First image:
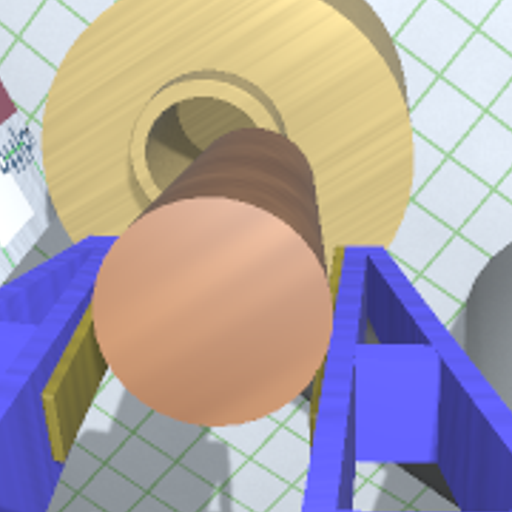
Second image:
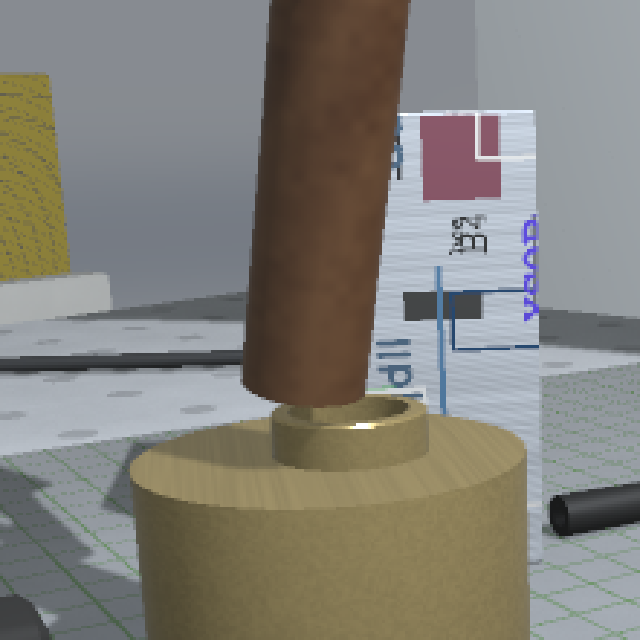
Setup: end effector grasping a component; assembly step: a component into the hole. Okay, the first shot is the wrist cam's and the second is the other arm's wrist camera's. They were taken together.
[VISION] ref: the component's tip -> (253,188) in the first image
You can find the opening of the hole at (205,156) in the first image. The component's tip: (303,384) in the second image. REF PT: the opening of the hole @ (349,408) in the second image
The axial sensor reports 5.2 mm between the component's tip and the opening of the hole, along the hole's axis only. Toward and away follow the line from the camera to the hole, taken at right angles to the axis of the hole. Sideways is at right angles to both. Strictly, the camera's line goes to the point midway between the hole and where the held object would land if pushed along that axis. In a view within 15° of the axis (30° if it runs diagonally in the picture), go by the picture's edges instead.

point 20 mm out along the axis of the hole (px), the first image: (184,198)
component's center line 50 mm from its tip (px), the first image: (234,245)
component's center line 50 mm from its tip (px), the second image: (336,44)
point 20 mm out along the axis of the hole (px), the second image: (342,281)
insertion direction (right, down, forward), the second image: [0.02, 0.97, 0.25]
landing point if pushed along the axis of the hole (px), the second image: (305,418)
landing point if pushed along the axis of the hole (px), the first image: (256,177)
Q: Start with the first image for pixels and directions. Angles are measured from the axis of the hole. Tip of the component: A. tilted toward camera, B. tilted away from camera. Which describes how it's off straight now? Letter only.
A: B
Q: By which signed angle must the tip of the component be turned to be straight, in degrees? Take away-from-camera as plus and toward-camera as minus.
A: -12°
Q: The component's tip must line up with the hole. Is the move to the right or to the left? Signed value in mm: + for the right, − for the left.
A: -8.7
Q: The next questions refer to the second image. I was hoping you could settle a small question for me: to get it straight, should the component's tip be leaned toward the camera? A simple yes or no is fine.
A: Yes
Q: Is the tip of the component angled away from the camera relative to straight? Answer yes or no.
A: yes
